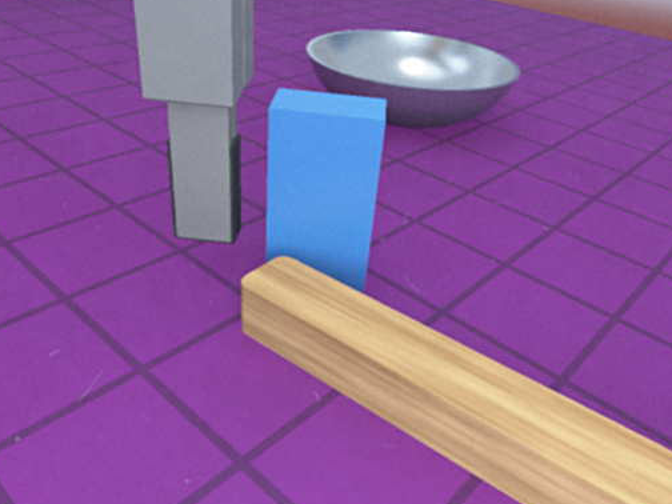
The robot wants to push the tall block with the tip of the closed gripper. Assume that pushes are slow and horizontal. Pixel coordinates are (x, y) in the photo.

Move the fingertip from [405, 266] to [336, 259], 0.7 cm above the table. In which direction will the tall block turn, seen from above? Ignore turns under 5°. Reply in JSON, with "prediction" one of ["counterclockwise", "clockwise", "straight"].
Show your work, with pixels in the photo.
In the photo, it goes mostly left.
The center of mass is at [323, 194]. Projected to the push's height, it's at [318, 257].
The push's line passes through the center of mass.
Pushing left, through the center of mass, slides it with almost no turn.
Answer: {"prediction": "straight"}
